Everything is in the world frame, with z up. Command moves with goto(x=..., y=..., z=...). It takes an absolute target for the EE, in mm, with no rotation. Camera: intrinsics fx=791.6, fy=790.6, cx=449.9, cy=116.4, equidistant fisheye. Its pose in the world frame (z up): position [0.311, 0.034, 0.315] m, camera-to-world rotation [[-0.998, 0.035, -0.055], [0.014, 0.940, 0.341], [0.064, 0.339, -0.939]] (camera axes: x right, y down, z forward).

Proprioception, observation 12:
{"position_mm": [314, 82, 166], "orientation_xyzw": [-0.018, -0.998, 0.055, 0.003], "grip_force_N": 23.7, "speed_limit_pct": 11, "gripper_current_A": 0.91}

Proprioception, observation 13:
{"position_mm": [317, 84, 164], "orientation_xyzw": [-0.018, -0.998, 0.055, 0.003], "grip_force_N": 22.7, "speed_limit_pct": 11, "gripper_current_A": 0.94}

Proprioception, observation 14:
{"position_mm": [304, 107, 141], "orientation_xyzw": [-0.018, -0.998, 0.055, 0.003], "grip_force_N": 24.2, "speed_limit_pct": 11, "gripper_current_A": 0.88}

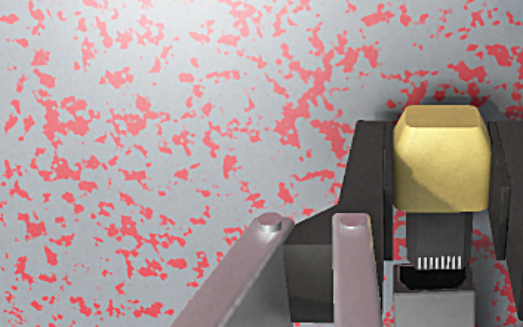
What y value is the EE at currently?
107
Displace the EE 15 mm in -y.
goto(x=304, y=92, z=141)
